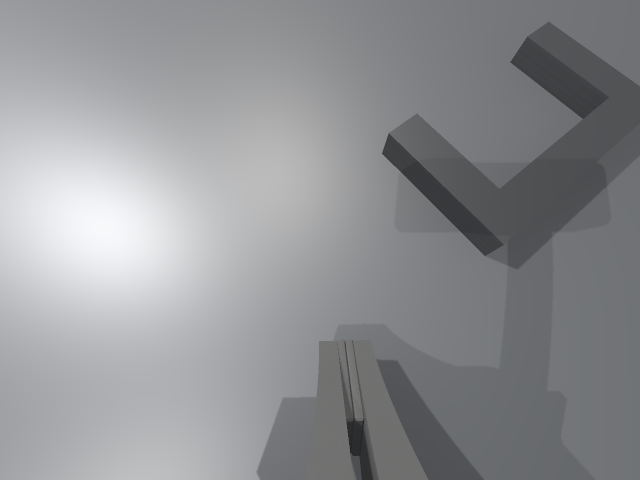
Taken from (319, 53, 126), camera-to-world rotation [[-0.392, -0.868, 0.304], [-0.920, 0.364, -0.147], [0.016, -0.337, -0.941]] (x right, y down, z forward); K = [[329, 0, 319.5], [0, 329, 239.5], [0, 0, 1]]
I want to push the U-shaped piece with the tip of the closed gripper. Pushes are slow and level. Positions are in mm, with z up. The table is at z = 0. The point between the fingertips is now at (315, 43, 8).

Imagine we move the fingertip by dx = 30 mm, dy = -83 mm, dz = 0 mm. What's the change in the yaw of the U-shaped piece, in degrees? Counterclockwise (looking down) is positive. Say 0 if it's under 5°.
0

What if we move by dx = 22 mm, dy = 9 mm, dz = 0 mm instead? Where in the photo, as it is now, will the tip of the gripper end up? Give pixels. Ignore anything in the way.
(293, 307)

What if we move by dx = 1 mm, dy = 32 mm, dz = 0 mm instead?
(251, 395)

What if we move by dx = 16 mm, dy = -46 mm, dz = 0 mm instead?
(438, 262)
